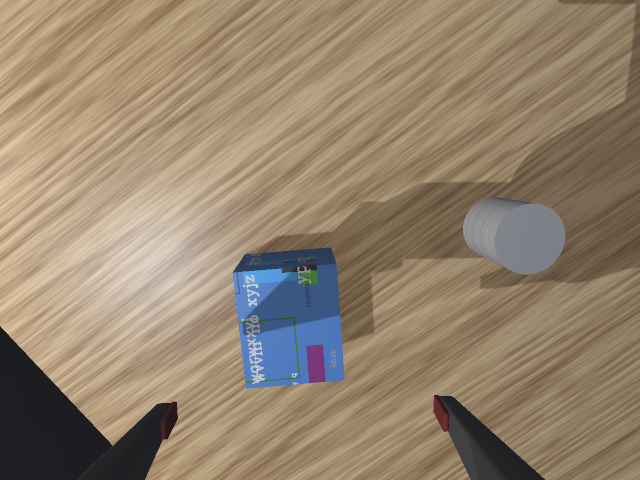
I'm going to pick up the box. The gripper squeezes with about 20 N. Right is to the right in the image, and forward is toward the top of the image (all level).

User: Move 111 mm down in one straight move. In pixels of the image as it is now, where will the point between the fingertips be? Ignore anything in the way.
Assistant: [305, 314]

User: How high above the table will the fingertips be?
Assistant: -7 mm

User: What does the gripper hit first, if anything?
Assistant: The table
